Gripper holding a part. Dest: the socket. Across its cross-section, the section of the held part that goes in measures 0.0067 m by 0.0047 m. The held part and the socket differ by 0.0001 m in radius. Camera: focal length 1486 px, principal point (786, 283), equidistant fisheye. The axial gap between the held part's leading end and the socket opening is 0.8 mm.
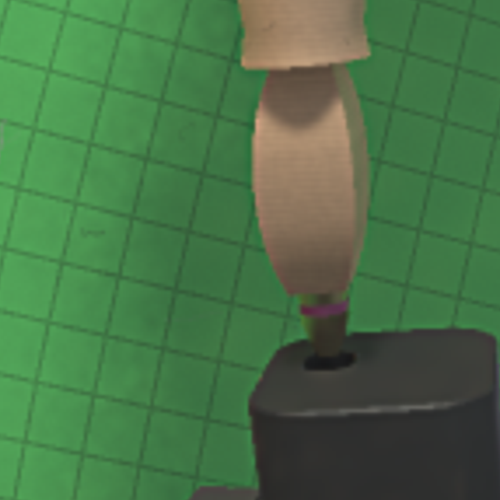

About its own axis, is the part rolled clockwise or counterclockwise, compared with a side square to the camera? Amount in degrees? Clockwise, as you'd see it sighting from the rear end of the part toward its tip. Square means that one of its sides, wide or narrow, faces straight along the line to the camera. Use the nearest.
8.5° clockwise
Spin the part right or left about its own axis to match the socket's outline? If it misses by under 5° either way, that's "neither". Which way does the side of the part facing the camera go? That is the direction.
neither
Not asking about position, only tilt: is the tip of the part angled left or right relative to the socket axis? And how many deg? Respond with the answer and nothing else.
0.0°
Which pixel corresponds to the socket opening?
(329, 360)
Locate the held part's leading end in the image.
(328, 352)
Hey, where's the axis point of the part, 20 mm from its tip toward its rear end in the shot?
(311, 145)
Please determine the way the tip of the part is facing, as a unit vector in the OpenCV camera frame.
[0.02, 0.97, 0.23]
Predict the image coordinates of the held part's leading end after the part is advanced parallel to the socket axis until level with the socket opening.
(329, 360)
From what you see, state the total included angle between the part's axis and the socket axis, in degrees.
0.0
